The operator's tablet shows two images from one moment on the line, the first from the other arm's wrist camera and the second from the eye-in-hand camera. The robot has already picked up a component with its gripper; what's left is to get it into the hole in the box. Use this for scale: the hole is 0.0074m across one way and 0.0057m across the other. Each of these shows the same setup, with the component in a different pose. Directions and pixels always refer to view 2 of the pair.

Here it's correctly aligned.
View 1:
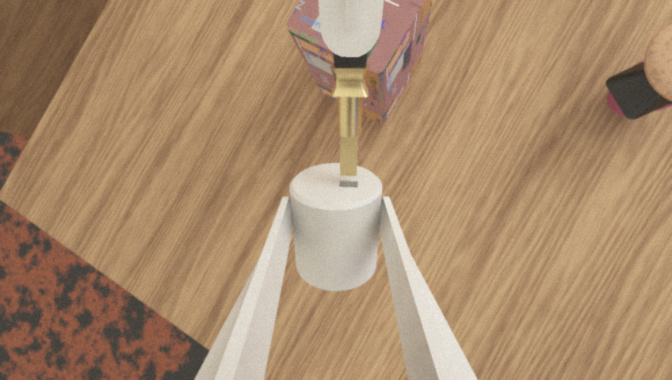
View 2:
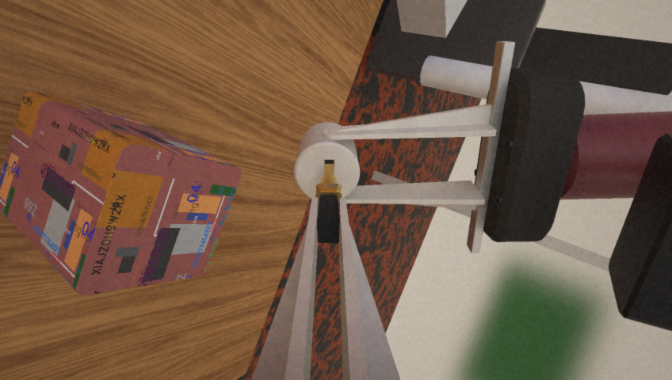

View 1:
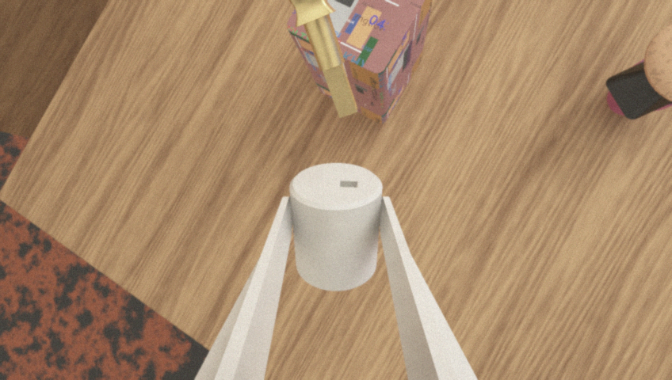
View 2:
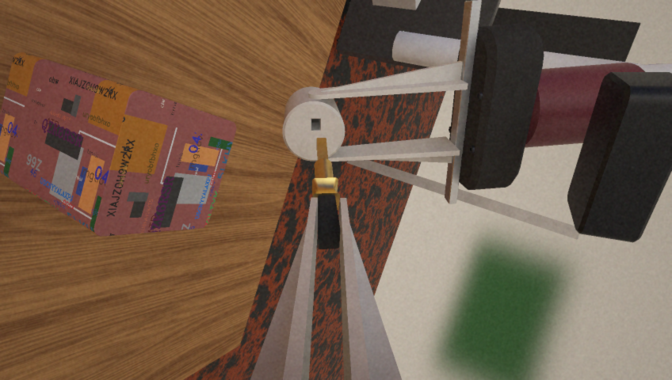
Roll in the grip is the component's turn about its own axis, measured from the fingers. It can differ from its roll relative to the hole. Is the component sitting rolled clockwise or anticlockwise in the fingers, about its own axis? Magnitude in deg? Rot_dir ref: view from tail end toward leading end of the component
clockwise, 2°

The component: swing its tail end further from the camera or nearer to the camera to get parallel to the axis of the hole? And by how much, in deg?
nearer, 19°

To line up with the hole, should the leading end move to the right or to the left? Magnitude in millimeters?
left, 1.3 mm

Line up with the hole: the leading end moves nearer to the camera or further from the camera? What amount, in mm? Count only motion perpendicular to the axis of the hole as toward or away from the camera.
nearer, 0.5 mm
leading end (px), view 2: (321, 142)

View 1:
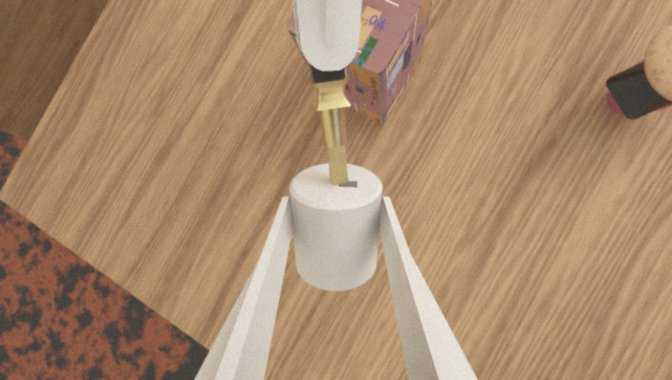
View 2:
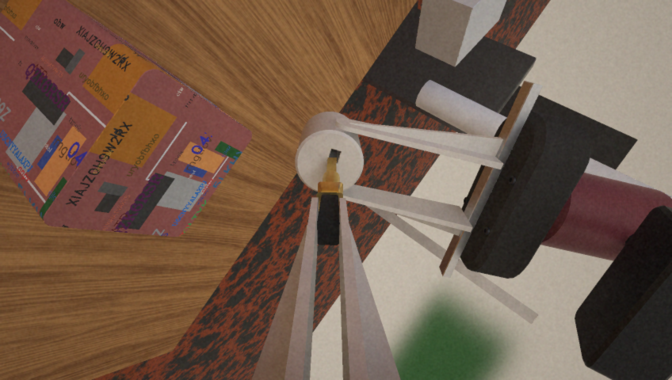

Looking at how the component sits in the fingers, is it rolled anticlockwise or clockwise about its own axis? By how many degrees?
0°

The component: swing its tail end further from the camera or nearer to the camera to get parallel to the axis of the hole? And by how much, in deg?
nearer, 5°

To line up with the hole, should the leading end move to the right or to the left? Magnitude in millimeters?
right, 1.3 mm

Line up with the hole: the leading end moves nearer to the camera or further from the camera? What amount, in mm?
nearer, 3.6 mm
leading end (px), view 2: (332, 162)

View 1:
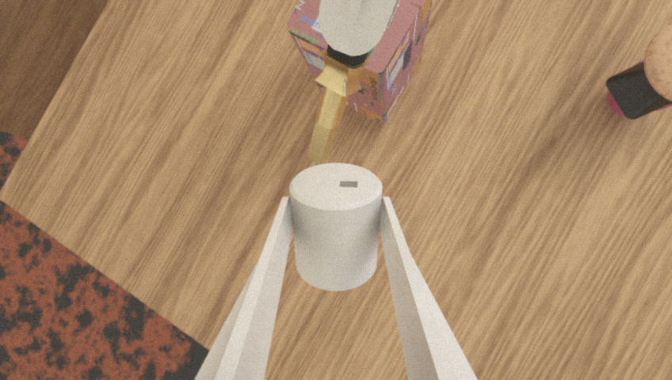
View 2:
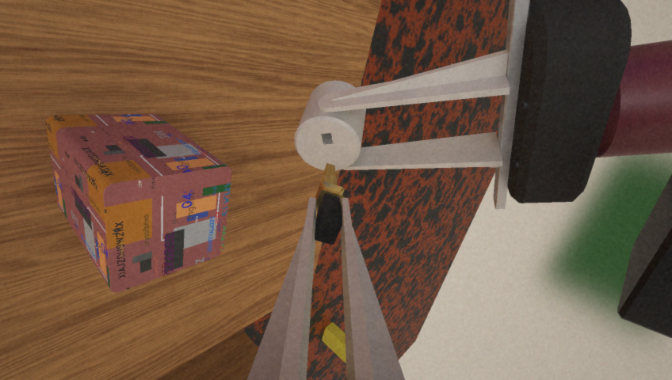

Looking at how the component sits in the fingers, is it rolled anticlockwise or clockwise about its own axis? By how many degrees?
clockwise, 18°

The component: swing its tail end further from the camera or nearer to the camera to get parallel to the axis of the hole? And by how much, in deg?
further, 19°

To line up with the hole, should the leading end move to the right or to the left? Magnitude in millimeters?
left, 5.4 mm

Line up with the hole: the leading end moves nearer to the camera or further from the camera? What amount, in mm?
nearer, 11.8 mm
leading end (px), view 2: (329, 169)

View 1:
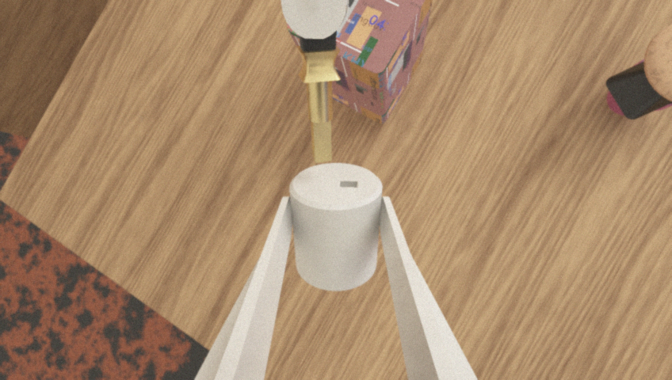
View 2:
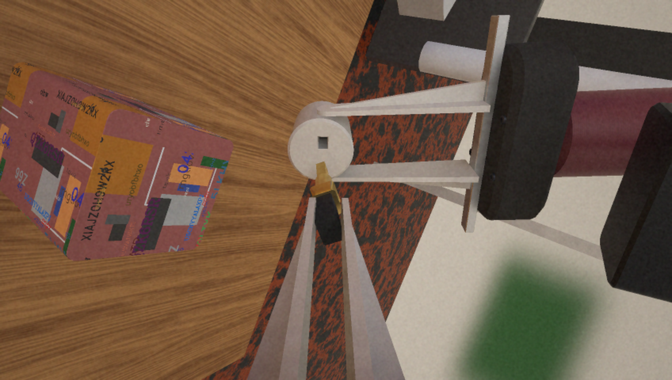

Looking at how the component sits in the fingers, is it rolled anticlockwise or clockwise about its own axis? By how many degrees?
anticlockwise, 19°

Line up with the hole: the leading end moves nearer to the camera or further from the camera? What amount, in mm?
nearer, 10.9 mm
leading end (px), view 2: (322, 167)
